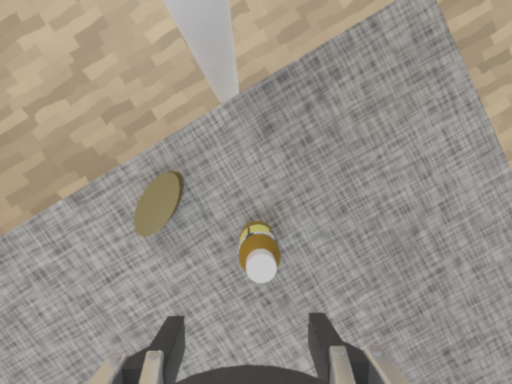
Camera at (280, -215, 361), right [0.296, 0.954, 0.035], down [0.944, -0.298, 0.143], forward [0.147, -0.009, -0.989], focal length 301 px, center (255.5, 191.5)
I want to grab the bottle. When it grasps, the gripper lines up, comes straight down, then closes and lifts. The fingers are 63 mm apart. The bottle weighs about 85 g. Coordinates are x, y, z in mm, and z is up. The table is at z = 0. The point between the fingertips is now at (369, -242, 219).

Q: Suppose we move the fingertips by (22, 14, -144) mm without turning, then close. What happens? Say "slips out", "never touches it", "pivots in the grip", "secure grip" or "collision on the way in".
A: secure grip

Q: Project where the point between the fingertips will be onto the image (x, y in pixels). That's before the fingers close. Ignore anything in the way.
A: (265, 259)
